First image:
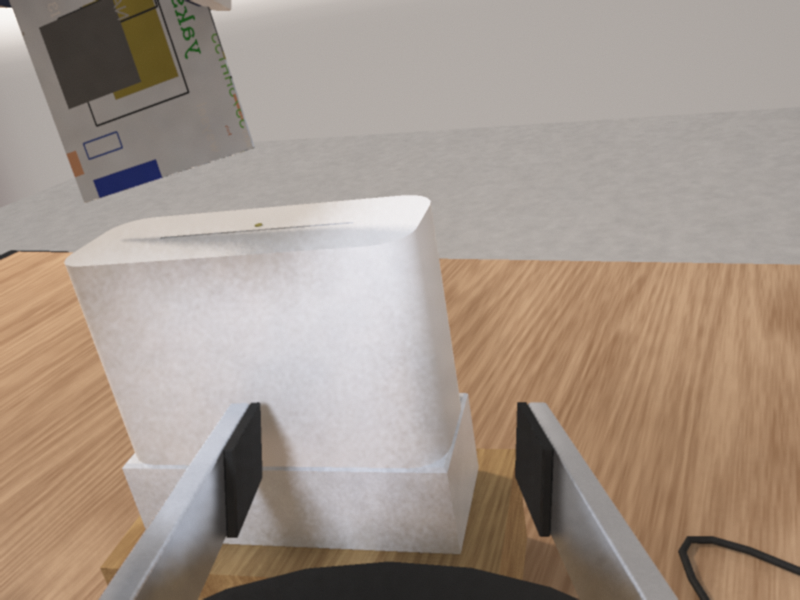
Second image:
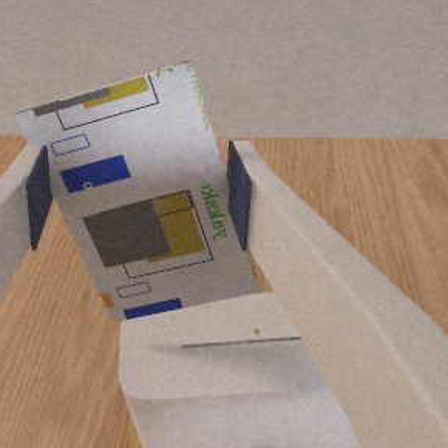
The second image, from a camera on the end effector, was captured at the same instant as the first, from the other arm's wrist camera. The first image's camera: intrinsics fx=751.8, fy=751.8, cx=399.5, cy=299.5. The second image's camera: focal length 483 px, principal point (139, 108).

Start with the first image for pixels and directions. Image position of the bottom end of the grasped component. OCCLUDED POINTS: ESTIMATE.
(166, 176)
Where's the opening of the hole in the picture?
(253, 230)
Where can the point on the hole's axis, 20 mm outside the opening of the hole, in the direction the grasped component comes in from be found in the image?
(233, 154)
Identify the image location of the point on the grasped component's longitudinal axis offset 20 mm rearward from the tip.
(139, 101)
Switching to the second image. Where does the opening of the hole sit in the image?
(258, 341)
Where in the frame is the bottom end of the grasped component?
(185, 307)
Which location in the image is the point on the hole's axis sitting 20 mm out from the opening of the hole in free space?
(257, 307)
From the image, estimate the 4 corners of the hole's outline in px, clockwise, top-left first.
(184, 344), (334, 333), (335, 337), (184, 348)
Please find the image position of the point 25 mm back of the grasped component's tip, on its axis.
(164, 252)
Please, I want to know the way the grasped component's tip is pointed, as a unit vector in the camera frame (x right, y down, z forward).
[0.32, 0.88, 0.36]
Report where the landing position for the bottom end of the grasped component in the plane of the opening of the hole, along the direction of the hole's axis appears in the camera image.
(189, 330)
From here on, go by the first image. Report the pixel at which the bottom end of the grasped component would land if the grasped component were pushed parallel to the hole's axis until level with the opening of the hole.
(181, 229)
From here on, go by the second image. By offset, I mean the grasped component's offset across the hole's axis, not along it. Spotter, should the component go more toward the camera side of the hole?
Yes
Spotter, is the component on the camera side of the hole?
No
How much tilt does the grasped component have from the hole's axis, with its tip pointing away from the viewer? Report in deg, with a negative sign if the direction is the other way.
-11
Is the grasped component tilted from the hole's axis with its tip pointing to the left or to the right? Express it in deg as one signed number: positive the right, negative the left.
11
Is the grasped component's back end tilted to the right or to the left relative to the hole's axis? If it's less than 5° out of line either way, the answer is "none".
left
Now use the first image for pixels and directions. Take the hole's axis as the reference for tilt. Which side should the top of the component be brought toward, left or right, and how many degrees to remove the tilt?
Right, 3°
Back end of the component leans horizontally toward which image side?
Left
